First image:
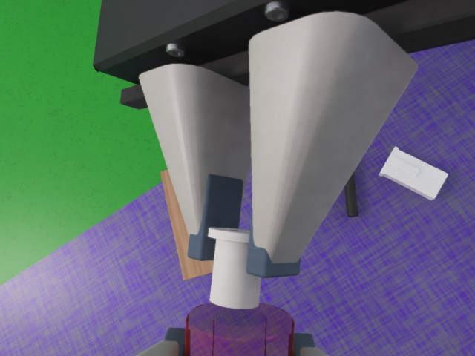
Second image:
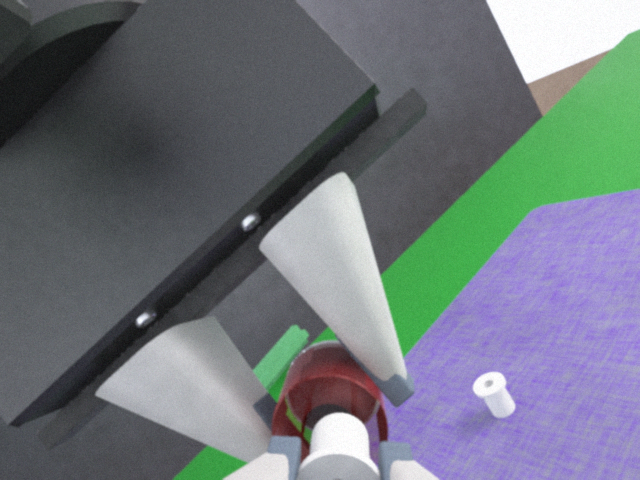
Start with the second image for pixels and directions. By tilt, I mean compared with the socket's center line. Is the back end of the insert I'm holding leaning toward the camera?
No.

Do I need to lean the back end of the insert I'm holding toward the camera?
Yes.

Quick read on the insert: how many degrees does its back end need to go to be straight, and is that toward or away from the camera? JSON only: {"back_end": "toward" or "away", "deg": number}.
{"back_end": "toward", "deg": 6}

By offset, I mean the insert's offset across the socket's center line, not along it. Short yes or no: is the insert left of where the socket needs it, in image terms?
No
